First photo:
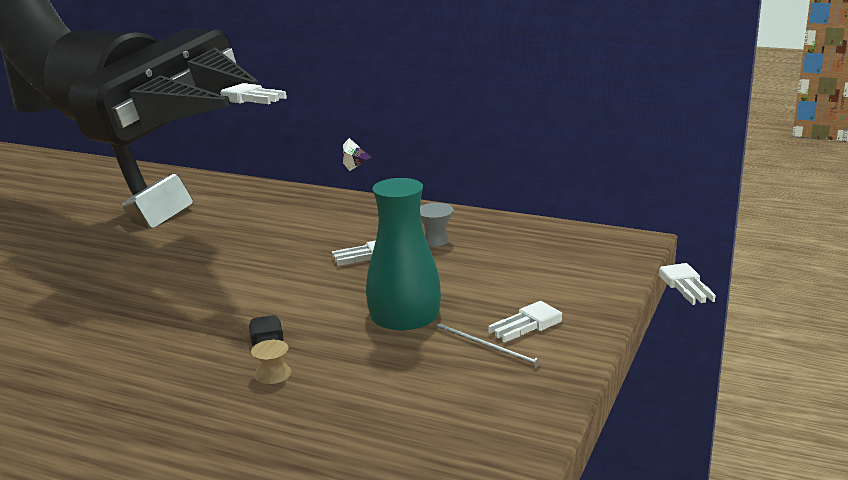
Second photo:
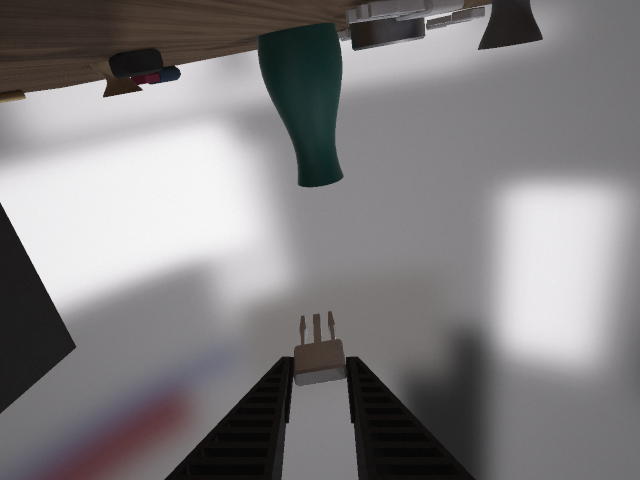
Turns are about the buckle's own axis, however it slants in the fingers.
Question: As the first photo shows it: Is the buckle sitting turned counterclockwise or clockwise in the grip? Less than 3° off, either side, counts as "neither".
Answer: clockwise
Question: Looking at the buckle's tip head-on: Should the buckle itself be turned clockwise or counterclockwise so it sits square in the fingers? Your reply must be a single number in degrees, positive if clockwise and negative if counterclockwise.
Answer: -10
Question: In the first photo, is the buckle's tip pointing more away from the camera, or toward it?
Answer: toward
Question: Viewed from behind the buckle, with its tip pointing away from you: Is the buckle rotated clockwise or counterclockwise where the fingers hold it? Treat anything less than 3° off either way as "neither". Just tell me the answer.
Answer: counterclockwise
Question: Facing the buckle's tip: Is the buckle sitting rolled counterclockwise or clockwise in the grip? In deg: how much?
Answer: clockwise, 10°
